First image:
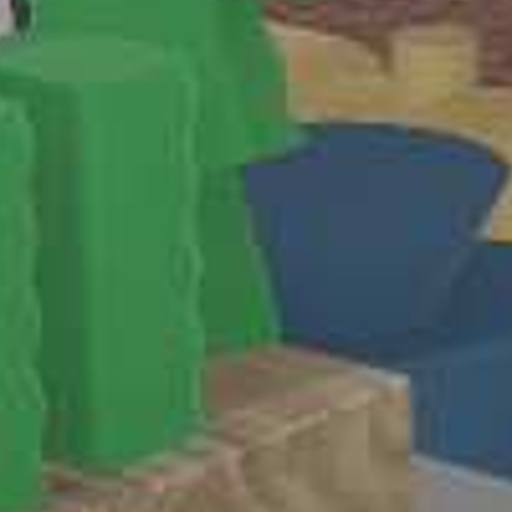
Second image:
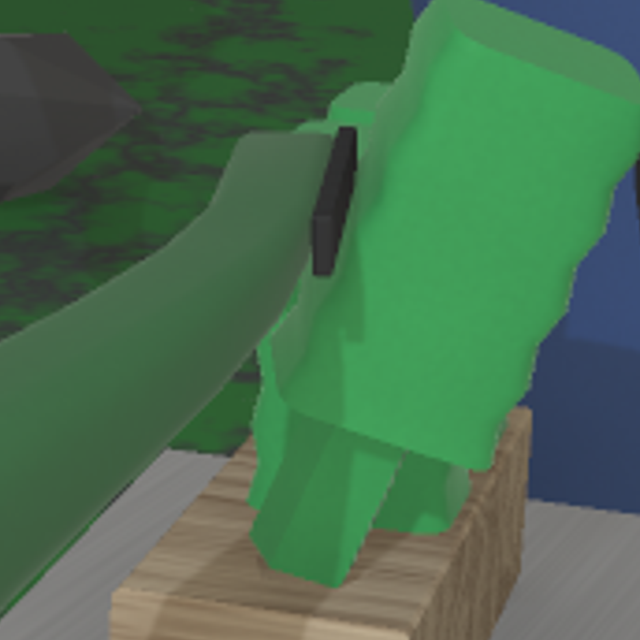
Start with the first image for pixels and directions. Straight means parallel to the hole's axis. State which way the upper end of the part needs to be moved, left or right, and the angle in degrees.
Right, 14 degrees
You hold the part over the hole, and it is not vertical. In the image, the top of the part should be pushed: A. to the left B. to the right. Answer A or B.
B
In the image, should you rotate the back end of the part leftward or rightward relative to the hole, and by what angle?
Rightward, 14°
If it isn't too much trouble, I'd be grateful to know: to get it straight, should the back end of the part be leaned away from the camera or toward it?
Toward
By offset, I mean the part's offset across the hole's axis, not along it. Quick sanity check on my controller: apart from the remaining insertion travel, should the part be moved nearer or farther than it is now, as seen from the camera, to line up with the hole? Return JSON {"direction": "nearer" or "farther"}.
{"direction": "nearer"}
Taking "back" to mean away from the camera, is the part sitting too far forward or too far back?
too far back
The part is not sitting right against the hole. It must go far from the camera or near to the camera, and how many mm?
Near to the camera, by 1.2 mm.
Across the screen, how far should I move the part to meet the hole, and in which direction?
1.1 mm to the left
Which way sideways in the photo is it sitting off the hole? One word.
right
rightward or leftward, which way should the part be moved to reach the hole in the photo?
leftward
